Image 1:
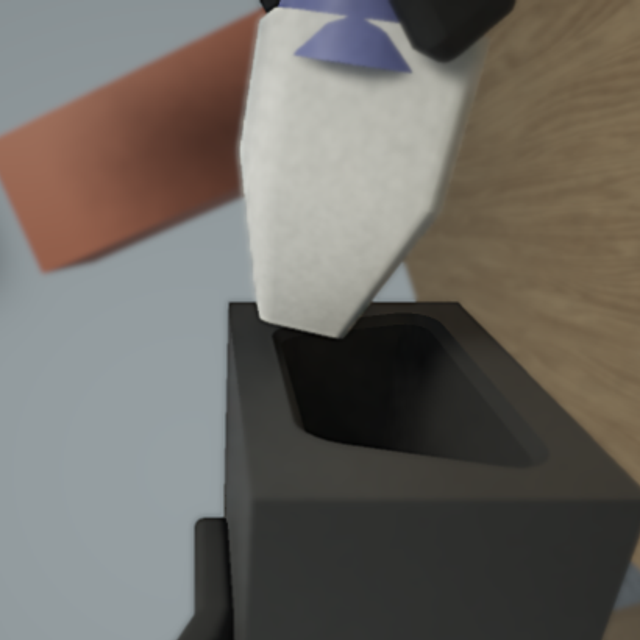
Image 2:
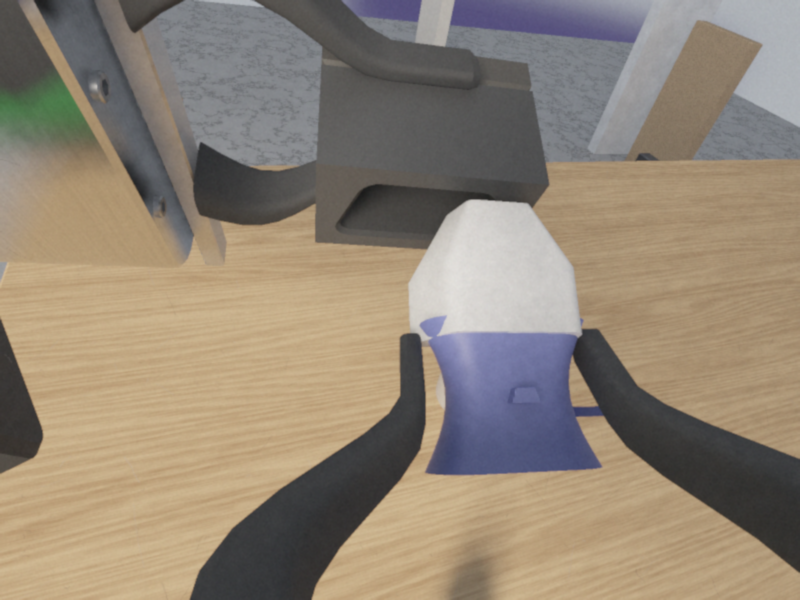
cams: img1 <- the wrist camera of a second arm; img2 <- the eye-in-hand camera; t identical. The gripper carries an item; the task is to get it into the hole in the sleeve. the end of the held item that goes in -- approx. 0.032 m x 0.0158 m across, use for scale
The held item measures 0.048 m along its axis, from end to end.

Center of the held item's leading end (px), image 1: (295, 307)
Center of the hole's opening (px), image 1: (383, 373)
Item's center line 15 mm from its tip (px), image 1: (326, 157)
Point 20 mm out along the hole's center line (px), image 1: (414, 141)
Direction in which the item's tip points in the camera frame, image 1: [-0.14, 0.87, 0.48]
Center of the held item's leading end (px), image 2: (492, 211)
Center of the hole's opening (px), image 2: (422, 216)
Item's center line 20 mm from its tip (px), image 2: (500, 309)
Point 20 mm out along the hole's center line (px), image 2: (426, 304)
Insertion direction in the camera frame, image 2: [-0.03, -0.92, 0.39]
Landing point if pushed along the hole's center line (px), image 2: (491, 201)
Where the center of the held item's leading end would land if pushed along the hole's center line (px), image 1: (293, 327)
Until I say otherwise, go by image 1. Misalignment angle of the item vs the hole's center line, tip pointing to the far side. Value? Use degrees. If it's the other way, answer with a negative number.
-3
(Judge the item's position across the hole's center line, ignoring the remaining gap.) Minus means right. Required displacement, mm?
-9.2 mm
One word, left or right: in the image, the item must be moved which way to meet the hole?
right
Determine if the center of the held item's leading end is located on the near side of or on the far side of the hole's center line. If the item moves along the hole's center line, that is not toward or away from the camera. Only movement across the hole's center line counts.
Far side
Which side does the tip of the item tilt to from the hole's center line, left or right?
Left
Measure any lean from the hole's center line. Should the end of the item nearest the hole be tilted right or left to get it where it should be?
right
